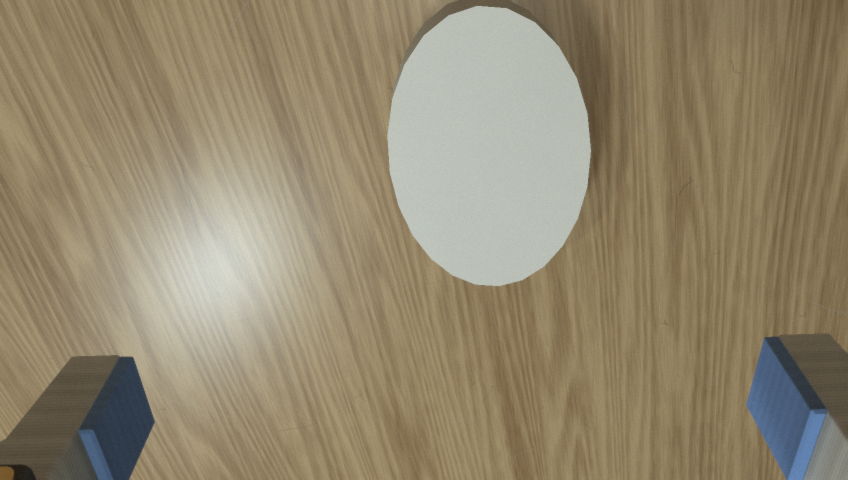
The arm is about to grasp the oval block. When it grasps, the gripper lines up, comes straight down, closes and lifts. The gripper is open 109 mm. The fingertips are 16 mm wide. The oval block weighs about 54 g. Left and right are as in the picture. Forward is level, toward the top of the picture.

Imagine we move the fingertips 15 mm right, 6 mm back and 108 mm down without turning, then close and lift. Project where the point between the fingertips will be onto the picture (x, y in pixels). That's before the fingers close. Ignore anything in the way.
(483, 158)

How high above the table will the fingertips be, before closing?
6 mm

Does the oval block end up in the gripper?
Yes.

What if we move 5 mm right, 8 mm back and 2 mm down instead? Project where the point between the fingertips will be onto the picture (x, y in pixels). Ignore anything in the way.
(474, 401)

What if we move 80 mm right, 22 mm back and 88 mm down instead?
(701, 234)

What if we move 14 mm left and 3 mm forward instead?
(369, 368)

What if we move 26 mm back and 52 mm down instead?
(440, 317)
